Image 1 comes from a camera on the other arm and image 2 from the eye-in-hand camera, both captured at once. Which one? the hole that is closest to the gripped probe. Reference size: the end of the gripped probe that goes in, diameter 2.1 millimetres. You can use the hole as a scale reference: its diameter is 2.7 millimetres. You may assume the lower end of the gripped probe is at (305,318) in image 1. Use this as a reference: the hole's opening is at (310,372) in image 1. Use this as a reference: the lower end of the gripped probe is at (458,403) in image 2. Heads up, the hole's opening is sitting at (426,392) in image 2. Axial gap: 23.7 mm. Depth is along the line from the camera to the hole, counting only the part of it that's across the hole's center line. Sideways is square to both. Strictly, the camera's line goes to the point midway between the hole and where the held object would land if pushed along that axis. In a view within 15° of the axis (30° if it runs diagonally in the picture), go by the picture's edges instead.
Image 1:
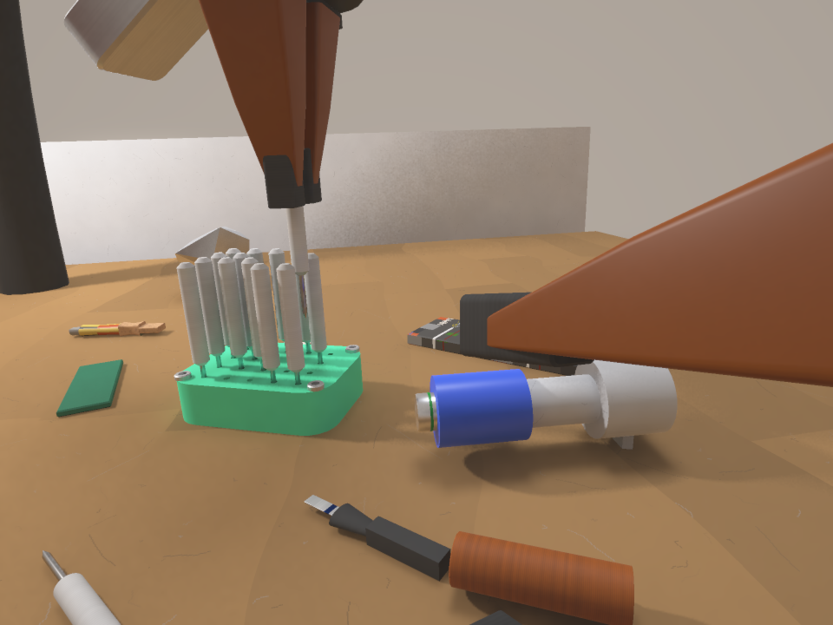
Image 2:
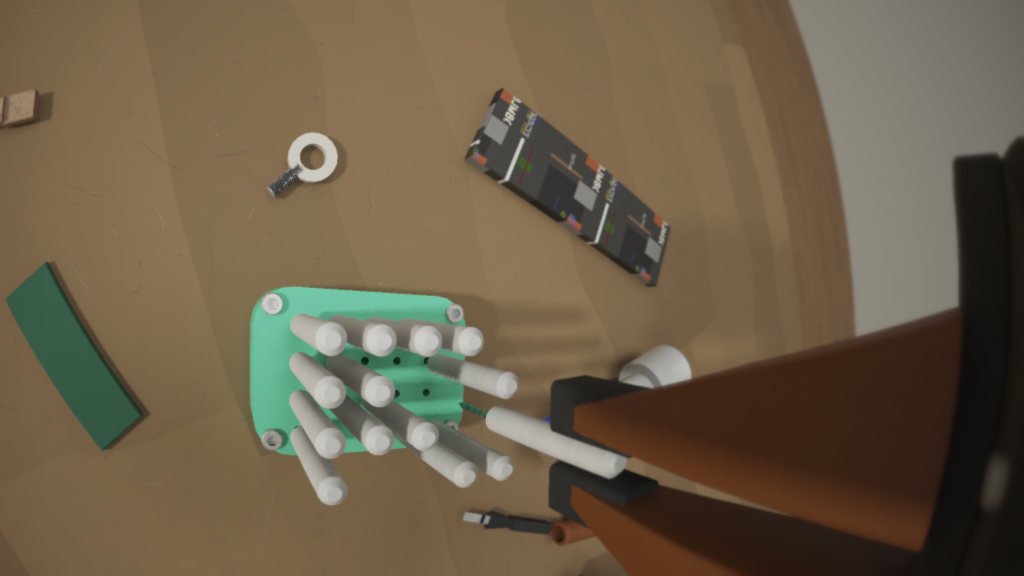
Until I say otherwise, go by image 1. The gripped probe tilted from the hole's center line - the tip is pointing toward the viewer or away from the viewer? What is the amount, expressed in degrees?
toward, 1°
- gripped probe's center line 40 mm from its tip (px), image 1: (295,221)
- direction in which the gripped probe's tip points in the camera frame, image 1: [0.04, 0.96, 0.27]
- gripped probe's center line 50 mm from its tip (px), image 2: (575,448)
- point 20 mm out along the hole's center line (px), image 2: (453,405)
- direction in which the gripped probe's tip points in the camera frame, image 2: [-0.57, 0.02, 0.82]
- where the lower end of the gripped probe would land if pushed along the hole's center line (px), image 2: (425,388)
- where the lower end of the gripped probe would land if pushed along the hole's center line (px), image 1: (310,371)
